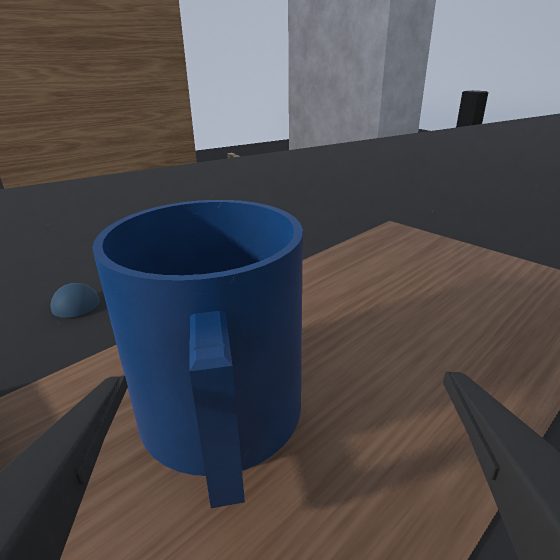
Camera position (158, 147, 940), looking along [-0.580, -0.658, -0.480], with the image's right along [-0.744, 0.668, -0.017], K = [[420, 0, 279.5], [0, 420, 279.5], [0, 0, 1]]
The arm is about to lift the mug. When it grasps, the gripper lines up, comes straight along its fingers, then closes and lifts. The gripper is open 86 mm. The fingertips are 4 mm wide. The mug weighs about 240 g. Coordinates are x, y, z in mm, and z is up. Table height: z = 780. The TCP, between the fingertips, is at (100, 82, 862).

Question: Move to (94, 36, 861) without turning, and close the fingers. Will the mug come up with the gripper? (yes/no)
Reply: yes
